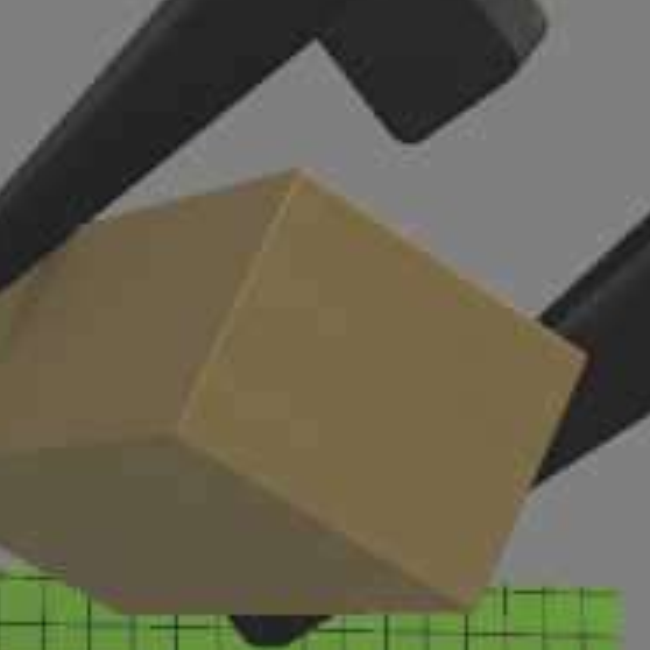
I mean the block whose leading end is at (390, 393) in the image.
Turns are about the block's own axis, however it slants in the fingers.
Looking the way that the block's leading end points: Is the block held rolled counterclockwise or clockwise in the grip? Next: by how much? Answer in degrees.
23° clockwise

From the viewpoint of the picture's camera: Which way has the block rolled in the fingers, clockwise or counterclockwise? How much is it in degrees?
23° counterclockwise
